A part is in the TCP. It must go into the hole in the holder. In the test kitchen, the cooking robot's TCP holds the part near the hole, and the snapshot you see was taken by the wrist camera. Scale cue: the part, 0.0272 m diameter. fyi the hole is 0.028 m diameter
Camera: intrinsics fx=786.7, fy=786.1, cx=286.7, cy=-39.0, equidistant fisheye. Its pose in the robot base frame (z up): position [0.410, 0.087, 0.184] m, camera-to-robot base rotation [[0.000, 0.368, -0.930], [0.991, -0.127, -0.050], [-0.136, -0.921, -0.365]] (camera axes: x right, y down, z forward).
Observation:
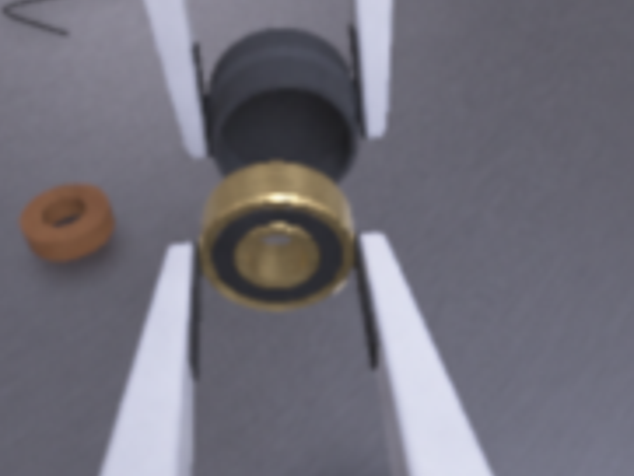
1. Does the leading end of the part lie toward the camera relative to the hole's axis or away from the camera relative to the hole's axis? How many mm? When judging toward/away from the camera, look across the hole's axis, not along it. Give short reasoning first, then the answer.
Leading end at (276, 222), hole at (285, 146)
Gap along the axis ≈ 23.1 mm
Pushed straight in, it lands at (272, 153)
Its miss has a component of 6.3 px away from the camera
Scale that way ≈ 3.97 px/mm
Offset = 6.3 / 3.97 = 1.6 mm
Answer: away, 1.6 mm

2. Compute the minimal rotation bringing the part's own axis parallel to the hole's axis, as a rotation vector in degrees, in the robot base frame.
[0, 0, 2]

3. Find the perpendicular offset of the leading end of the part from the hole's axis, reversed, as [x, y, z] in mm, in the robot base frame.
[-0.2, 2.9, 1.4]

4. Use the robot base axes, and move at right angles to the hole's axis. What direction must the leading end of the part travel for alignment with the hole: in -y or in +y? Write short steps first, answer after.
Move right ≈ 2.8 mm, along [-0.05, 1.00, -0.08]
Move away from the camera ≈ -1.6 mm, along [0.02, -0.08, -1.00]
y: 2.8 × 1.0 + -1.6 × -0.08 = 2.9 mm
Answer: +y

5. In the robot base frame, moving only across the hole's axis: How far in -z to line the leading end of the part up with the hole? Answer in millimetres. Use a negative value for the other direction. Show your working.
Move right ≈ 2.8 mm, along [-0.05, 1.00, -0.08]
Move away from the camera ≈ -1.6 mm, along [0.02, -0.08, -1.00]
z: 2.8 × -0.08 + -1.6 × -1.0 = 1.4 mm
Answer: -1.4

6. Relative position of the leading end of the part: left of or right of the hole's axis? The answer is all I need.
left

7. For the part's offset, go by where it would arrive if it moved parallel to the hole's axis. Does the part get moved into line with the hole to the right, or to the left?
right

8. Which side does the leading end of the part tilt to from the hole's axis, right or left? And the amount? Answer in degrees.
right, 2°

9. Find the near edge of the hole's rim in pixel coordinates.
(281, 87)

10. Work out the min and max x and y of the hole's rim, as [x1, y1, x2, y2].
[217, 87, 352, 199]

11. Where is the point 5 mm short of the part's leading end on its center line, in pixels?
(276, 240)

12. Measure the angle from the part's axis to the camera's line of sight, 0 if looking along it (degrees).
40°

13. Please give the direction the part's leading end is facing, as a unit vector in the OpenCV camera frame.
[-0.02, -0.35, 0.94]

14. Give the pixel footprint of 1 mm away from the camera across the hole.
4.0
